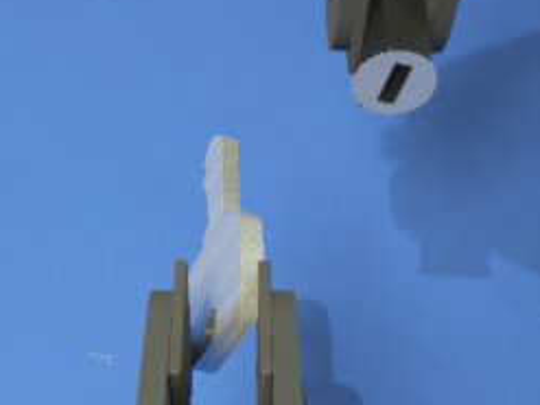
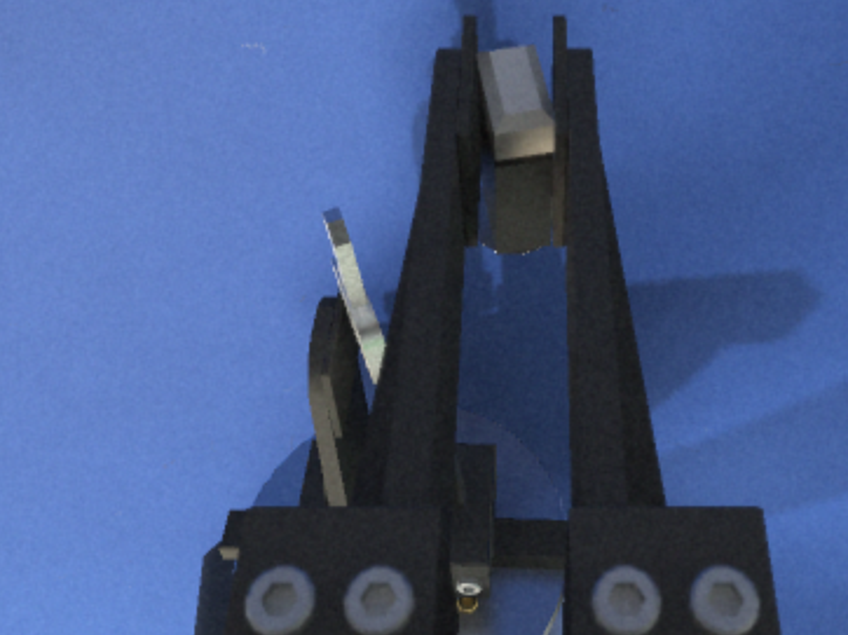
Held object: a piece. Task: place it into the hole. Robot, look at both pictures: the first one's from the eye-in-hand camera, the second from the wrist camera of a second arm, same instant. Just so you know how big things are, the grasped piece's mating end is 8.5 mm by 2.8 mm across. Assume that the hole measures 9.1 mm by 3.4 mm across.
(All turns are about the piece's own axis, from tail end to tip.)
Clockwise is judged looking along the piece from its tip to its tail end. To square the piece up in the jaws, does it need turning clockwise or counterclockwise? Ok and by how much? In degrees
25 deg clockwise

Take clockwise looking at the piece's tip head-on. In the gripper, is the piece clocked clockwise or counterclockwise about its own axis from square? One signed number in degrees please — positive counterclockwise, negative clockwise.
25

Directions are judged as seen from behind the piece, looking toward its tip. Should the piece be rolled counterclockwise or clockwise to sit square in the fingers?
counterclockwise

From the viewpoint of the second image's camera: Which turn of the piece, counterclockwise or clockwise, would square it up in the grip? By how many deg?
25 deg clockwise
